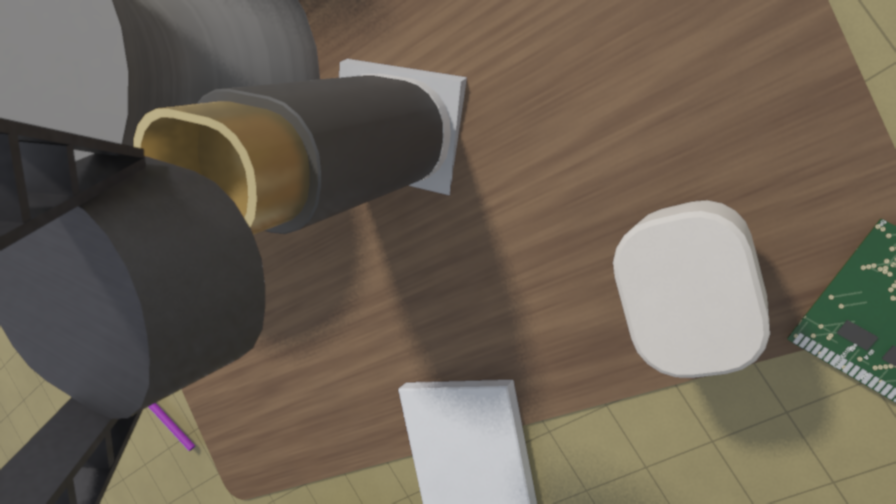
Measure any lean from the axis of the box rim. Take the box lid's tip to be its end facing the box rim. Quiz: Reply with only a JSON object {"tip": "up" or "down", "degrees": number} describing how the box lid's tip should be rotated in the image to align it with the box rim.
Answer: {"tip": "up", "degrees": 1.8}
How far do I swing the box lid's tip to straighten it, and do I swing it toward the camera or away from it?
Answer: 3.8°, away from the camera
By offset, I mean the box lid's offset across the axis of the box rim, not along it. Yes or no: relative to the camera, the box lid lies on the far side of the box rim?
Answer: No
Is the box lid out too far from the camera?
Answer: No
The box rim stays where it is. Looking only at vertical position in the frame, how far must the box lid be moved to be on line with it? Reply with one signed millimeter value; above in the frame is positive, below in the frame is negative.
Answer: +16.0 mm
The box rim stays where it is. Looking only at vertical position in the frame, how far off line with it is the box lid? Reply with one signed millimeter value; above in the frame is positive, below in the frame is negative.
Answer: -16.0 mm
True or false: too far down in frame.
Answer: True
